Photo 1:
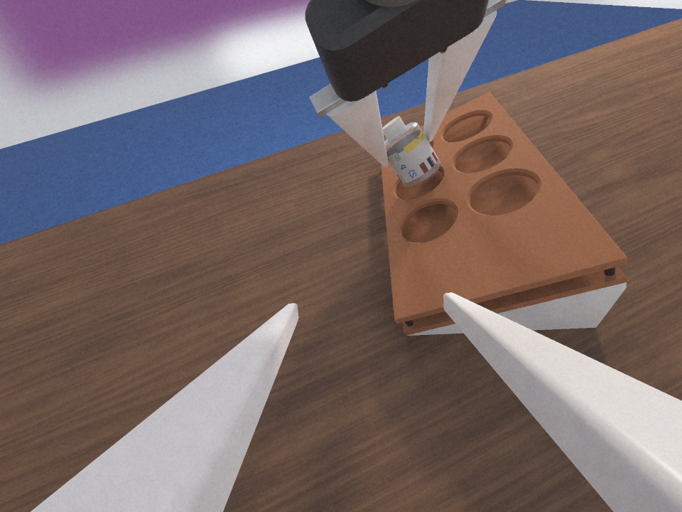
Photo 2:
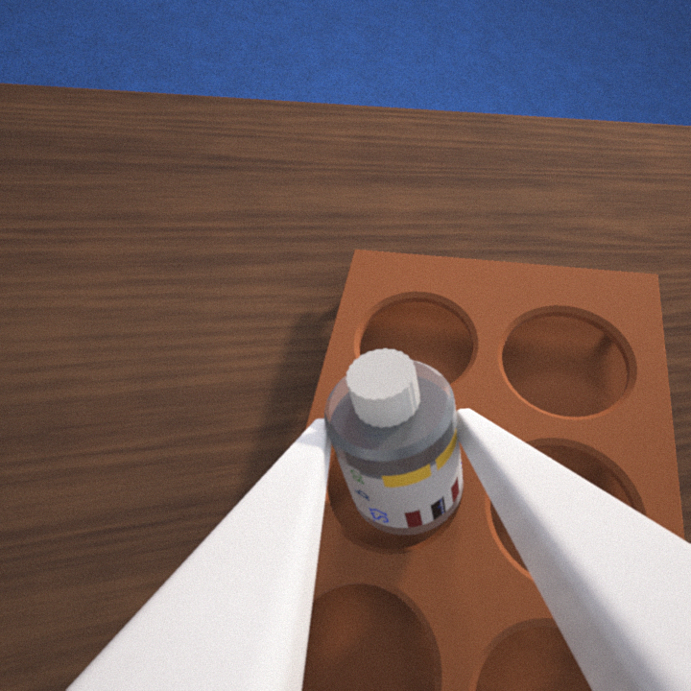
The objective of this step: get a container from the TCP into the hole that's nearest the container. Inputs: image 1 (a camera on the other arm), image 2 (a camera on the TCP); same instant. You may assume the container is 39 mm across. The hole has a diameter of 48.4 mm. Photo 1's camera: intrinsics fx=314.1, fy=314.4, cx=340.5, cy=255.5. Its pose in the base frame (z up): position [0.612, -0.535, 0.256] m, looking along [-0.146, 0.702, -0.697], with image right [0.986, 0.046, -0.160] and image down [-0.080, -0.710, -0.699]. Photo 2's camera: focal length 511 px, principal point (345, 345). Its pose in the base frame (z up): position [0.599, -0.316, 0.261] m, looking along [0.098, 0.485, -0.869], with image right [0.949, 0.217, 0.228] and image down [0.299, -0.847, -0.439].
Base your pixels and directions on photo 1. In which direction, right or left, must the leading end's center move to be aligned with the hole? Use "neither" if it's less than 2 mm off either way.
Left
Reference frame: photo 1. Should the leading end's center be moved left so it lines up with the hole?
Yes
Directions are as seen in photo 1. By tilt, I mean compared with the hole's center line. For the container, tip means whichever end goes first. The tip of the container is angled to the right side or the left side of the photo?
It is angled to the right side.
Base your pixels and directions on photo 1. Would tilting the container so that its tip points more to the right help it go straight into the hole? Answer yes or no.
no
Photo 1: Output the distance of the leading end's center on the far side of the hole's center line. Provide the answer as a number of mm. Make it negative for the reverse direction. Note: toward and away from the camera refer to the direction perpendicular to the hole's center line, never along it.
-3.4
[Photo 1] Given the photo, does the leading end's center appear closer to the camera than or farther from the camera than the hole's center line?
Closer
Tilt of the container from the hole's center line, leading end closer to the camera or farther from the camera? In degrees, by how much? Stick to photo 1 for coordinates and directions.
15° closer
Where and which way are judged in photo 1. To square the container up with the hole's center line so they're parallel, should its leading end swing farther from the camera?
Yes
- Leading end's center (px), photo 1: (422, 175)
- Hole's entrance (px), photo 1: (417, 181)
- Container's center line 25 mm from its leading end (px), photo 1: (409, 153)
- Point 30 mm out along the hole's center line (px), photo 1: (406, 156)
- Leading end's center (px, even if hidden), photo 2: (406, 485)
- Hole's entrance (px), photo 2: (390, 478)
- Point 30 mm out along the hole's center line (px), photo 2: (385, 450)
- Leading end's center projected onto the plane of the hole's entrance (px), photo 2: (407, 489)
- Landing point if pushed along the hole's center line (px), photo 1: (424, 179)
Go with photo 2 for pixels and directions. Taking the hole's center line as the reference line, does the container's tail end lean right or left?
Left
